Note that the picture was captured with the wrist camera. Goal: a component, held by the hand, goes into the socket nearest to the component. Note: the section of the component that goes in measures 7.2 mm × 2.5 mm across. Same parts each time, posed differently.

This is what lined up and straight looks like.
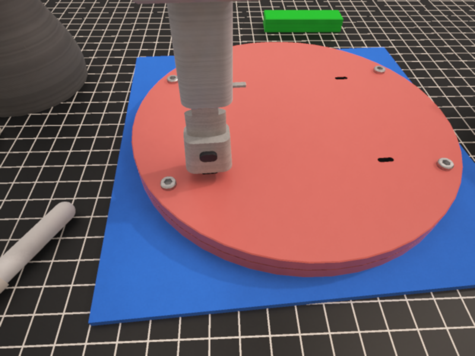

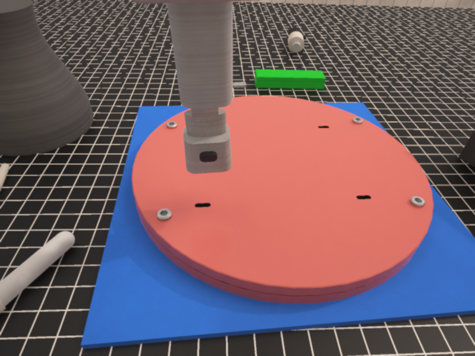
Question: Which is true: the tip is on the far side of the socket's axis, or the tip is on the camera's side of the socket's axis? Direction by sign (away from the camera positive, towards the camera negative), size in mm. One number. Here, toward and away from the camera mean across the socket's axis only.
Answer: 0.2

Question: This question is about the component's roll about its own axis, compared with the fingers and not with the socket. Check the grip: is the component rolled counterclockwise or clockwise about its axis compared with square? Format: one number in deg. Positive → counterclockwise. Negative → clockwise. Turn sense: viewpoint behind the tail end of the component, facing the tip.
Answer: 0
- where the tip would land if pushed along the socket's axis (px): (210, 204)

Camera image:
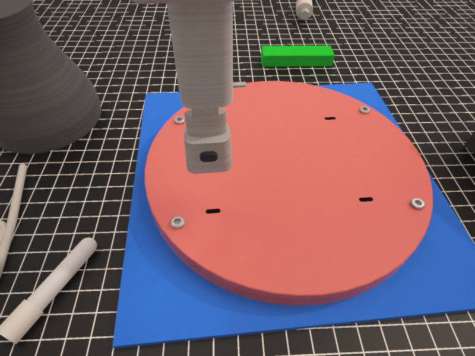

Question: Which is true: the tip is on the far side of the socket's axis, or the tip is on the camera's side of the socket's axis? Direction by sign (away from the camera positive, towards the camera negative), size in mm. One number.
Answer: -0.1

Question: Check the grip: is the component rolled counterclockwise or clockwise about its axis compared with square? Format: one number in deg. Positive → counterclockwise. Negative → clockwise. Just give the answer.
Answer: 0
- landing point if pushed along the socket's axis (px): (213, 211)

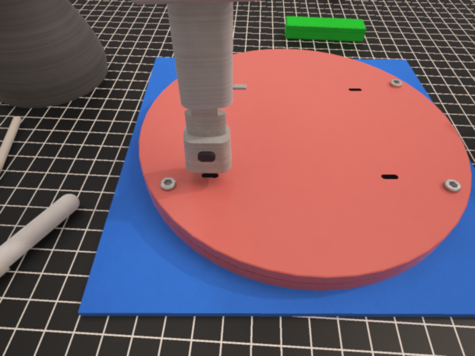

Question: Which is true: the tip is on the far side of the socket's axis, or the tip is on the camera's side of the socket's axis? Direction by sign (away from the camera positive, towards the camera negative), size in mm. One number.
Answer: -0.1

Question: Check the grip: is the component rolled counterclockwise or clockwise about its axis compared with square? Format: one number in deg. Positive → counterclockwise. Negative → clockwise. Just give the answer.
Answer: -6
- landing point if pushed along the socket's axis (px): (210, 175)

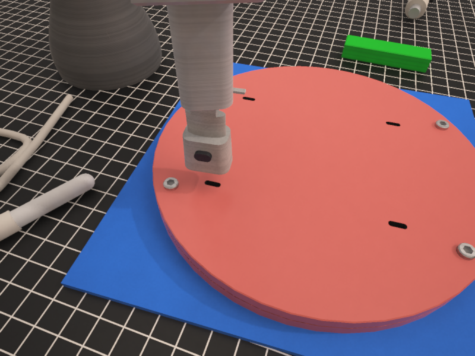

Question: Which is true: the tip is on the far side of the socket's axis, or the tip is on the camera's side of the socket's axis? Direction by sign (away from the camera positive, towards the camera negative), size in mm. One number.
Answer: 1.2

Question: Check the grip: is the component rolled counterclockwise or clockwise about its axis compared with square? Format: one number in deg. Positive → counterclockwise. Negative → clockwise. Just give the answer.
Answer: -17
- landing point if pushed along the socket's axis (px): (210, 181)

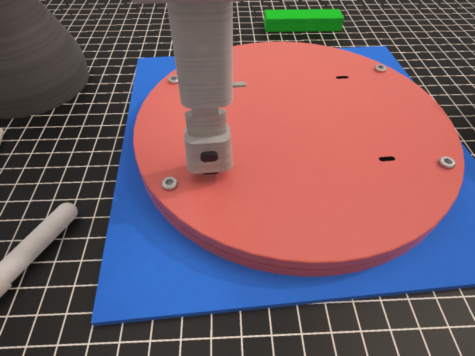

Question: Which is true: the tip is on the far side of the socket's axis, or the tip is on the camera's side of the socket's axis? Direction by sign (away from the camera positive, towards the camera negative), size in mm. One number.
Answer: -0.1

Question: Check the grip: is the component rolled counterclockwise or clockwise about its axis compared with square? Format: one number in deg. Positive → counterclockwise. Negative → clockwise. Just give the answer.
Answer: 0
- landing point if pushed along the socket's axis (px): (210, 171)

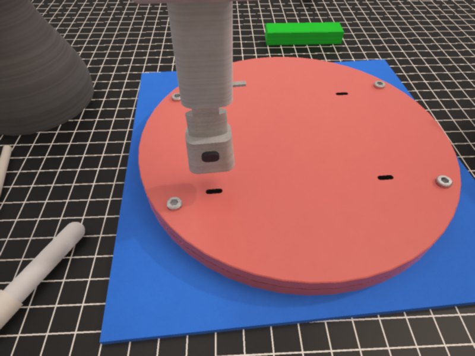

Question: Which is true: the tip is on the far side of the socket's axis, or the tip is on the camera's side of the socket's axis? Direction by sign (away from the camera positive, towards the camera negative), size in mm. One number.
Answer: 3.5

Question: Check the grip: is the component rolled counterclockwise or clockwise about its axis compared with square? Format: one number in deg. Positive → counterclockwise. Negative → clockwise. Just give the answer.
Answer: 0
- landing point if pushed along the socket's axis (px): (213, 185)

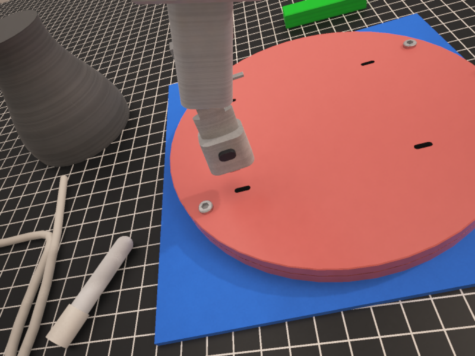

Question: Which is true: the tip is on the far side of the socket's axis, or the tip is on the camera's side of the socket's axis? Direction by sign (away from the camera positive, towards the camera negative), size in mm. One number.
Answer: 1.7

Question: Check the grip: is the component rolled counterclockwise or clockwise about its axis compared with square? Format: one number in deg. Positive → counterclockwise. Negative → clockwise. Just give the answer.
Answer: 5
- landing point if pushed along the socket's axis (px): (241, 186)
